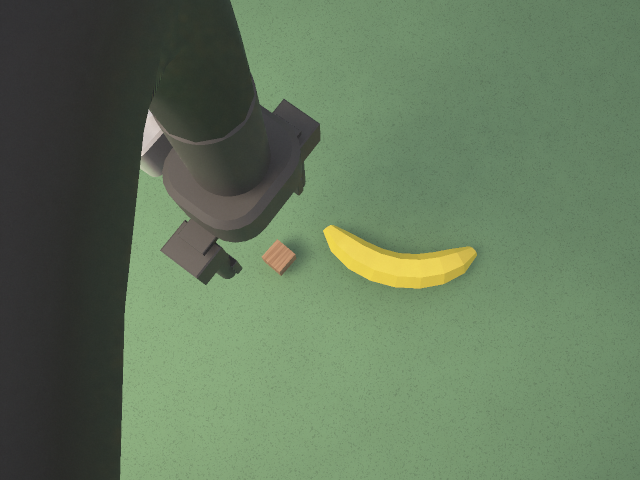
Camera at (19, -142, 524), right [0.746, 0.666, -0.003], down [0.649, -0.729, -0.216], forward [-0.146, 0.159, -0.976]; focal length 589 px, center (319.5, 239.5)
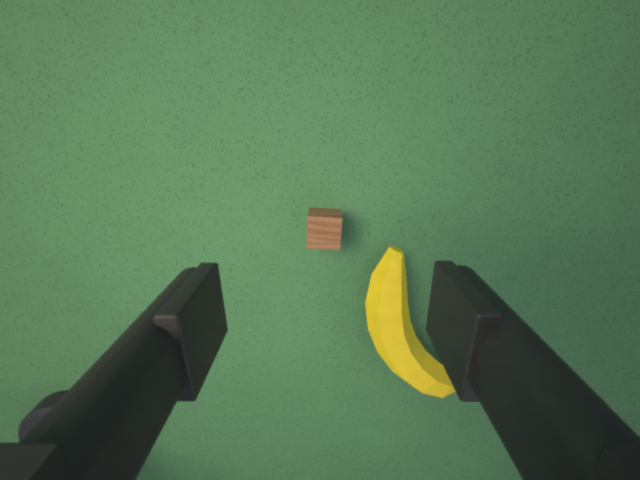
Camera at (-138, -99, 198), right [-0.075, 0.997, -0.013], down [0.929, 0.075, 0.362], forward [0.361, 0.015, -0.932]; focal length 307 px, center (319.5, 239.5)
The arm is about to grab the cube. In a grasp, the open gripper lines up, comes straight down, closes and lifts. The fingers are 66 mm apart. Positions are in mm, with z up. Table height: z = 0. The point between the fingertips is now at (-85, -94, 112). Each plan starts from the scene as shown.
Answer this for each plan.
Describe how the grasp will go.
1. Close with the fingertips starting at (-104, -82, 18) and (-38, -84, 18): It's held firmly, and lifts cleanly.
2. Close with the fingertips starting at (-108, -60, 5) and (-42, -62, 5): A finger hits the banana on the way in.
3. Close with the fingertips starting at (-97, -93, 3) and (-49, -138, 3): It slips out as the fingers close.
